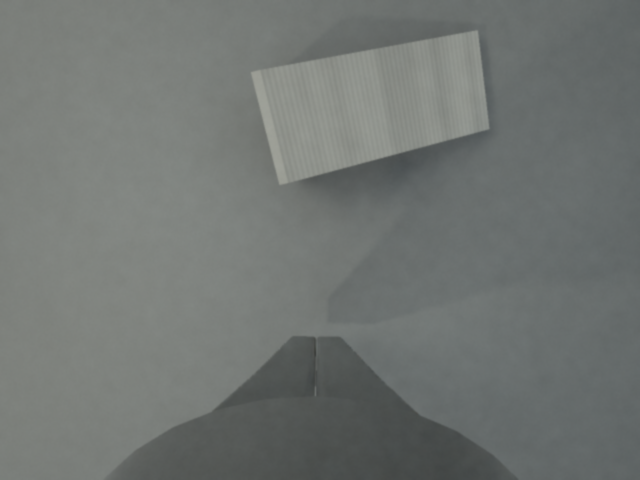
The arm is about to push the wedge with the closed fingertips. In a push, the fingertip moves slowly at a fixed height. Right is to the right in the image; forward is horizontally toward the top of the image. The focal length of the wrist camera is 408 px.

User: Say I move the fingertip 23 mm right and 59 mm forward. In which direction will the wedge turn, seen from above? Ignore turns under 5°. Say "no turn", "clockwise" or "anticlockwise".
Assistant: anticlockwise

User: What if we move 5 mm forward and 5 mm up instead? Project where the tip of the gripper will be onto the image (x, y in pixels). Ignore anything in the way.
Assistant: (316, 342)
